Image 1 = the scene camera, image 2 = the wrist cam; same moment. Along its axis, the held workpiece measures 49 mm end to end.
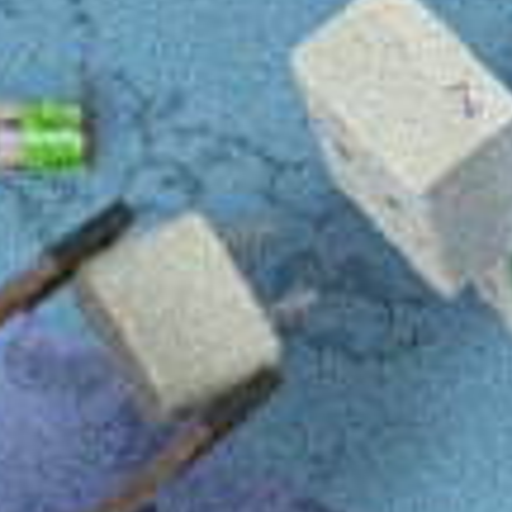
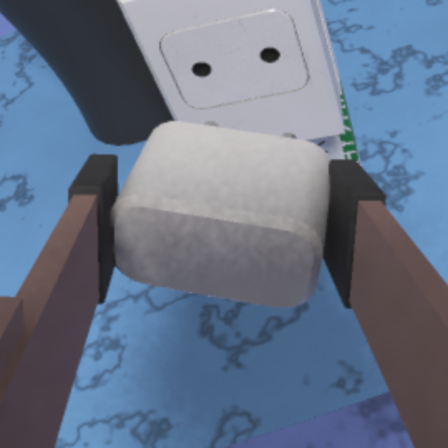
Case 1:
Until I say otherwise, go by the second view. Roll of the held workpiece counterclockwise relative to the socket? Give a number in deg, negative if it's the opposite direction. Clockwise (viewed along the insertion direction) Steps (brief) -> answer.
Across its tip, its midline runs from [203, 126] to [297, 140]
Matched to the socket, that would run from [205, 140] to [296, 126]
So it's rolled about 19° clockwise
Answer: -19
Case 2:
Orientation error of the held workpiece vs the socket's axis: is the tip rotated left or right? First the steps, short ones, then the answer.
Tip at [250, 133]
30 mm back along its center line: [228, 201]
If it were straight, that would be at [250, 231]
The difference has a component of 21.5 px left
At about 4.68 px/mm, that's 21.5 / 4.68 = 4.6 mm
Its rear end leans asin(4.6 / 30) = 9° that way, so its tip points right
Answer: Right
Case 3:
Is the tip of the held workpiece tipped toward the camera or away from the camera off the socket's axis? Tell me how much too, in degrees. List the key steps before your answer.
Tip at [250, 133]
30 mm back along its center line: [228, 201]
If it were straight, that would be at [250, 231]
The difference has a component of 24.2 px toward the camera
At about 2.91 px/mm, that's 24.2 / 2.91 = 8.3 mm
Its rear end leans asin(8.3 / 30) = 16° that way, so its tip points away from the camera
Answer: Away, 16 degrees
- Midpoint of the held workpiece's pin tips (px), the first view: [293, 259]
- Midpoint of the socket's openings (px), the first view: [368, 177]
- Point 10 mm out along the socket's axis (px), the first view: [336, 203]
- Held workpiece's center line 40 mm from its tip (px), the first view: [151, 332]
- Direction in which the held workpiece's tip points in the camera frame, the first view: [0.76, -0.48, 0.44]
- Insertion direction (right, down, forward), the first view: [0.74, -0.65, 0.16]
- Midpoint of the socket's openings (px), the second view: [235, 62]
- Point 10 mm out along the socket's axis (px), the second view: [235, 87]
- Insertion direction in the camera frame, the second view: [0.03, -0.77, 0.64]
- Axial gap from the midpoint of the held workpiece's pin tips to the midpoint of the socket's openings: 26.7 mm
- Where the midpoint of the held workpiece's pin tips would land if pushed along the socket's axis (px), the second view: [249, 62]
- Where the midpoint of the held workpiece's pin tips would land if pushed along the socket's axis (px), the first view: [378, 190]
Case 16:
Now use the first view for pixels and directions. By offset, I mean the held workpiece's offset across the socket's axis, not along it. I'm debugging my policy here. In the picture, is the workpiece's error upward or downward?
Downward
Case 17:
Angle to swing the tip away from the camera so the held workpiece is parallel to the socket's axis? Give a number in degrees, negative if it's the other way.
-15
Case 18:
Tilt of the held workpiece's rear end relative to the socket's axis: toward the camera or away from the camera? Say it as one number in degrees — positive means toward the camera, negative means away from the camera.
+15
